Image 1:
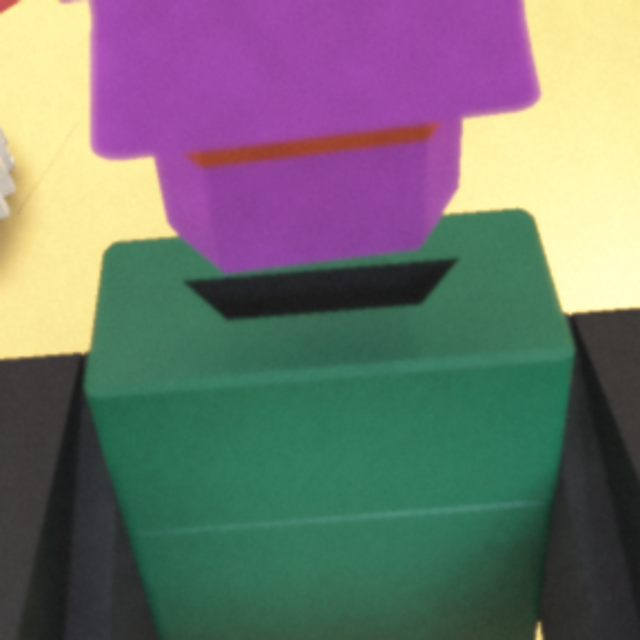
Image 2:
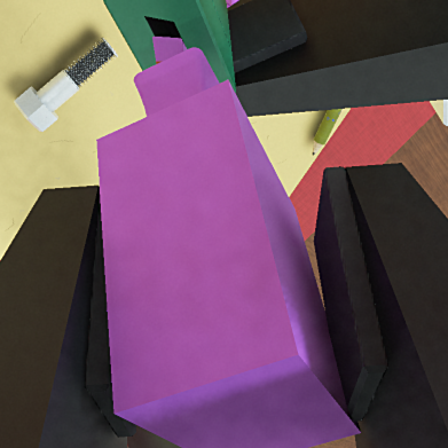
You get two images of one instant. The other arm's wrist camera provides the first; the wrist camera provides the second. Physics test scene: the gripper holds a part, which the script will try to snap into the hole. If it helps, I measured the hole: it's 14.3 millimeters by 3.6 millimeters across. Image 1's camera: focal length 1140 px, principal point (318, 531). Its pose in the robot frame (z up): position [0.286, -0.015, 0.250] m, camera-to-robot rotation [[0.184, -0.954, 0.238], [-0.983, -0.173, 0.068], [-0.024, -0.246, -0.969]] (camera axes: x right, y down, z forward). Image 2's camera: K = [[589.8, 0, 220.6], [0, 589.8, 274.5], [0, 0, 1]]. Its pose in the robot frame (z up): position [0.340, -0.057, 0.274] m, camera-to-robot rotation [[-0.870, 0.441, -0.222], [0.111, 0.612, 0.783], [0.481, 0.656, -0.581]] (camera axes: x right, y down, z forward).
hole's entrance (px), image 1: (322, 290)
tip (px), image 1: (318, 238)
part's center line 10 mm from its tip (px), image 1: (304, 38)
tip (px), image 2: (184, 66)
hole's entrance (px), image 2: (175, 51)
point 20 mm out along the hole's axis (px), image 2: (178, 151)
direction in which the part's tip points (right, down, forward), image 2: [-0.16, -0.83, 0.54]
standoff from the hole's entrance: 4.0 mm
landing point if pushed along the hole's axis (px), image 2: (183, 48)
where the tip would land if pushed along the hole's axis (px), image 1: (324, 307)

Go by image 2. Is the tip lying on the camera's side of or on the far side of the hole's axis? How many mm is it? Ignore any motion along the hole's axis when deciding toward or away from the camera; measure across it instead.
0.5 mm to the camera's side

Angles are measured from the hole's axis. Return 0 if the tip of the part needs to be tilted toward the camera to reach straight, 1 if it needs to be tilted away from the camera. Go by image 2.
0

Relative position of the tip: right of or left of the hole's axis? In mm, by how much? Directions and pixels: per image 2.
1.3 mm right

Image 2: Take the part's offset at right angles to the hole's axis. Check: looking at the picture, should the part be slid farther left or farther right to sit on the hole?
Farther left

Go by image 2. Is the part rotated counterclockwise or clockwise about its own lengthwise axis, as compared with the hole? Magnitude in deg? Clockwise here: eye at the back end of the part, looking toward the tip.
4 degrees counterclockwise

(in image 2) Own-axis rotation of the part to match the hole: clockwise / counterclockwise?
clockwise

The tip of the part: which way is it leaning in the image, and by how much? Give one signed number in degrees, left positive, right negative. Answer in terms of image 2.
6°
